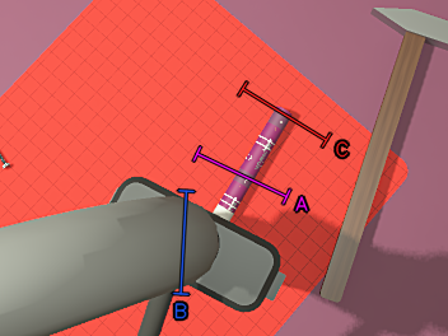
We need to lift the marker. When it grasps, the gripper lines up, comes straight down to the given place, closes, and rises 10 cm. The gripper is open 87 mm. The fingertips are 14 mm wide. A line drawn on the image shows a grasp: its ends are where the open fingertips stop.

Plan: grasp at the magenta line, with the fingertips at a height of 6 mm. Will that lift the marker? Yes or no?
Yes
